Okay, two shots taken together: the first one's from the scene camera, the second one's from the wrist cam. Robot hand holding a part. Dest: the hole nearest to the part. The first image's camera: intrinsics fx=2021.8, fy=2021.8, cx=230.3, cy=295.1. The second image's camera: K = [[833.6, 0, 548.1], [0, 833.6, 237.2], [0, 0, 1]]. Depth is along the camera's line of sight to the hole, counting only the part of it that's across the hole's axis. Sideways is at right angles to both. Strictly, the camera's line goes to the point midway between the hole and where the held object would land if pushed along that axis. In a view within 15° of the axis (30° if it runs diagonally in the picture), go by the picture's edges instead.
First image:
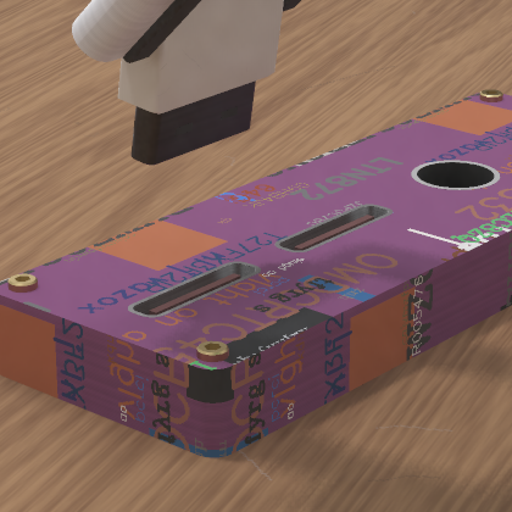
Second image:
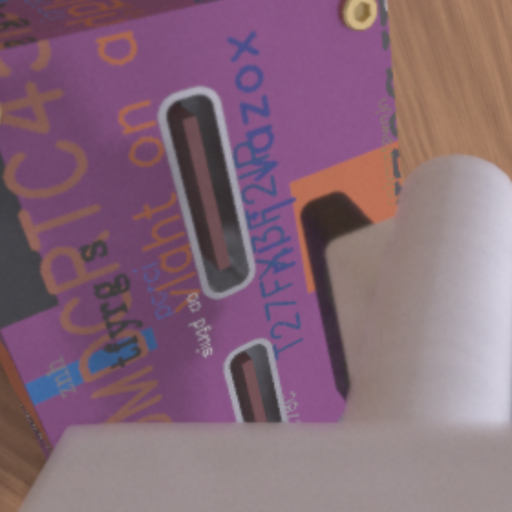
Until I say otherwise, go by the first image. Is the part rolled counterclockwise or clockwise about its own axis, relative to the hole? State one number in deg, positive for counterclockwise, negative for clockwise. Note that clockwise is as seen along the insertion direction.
3
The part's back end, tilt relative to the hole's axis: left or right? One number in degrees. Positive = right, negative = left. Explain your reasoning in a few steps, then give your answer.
Leading end at [191, 142]
20 mm back along its center line: [203, 42]
If it were straight, that would be at [190, 39]
The difference has a component of 12.7 px right
At about 5.44 px/mm, that's 12.7 / 5.44 = 2.3 mm
Its back end leans asin(2.3 / 20) = 7° that way, so its leading end points left
=> 7
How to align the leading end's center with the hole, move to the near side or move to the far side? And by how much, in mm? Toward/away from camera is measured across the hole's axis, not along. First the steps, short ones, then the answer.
The first image: leading end at [191, 142], hole at [195, 288]
The second image: leading end at [341, 299], hole at [211, 199]
Let g be the gap along the axis, d the offset away from the first image's camera, and s the offset to the right in the first image
s ≈ -0.4 mm
In the first image it looks 27.5 mm out along the axis: 0.92 g + 0.39 d = 27.5
In the second image it looks 18.6 mm out along the axis: 0.59 g + 0.79 d + 0.16 s = 18.6
Solving: g = 29.1 mm, d = 1.9 mm
=> near side, 1.9 mm
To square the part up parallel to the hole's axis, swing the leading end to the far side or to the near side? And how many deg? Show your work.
Leading end at [191, 142]
20 mm back along its center line: [203, 42]
If it were straight, that would be at [190, 39]
The difference has a component of 2.1 px to the near side
At about 1.48 px/mm, that's 2.1 / 1.48 = 1.4 mm
Its back end leans asin(1.4 / 20) = 4° that way, so its leading end points to the far side
=> near side, 4°
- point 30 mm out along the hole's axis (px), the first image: [193, 140]
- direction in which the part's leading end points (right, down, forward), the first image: [-0.11, 0.89, 0.45]
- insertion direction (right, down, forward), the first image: [0.01, 0.92, 0.39]
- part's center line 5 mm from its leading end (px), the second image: [360, 322]
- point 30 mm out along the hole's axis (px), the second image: [333, 300]
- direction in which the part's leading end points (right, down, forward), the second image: [-0.61, -0.49, 0.63]
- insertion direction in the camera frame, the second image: [-0.71, -0.42, 0.57]
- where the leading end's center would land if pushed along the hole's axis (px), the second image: [223, 203]
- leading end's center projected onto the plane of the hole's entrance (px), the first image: [193, 284]
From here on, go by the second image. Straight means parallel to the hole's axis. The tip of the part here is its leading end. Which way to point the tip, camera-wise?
Toward the camera.
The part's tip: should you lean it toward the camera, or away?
toward
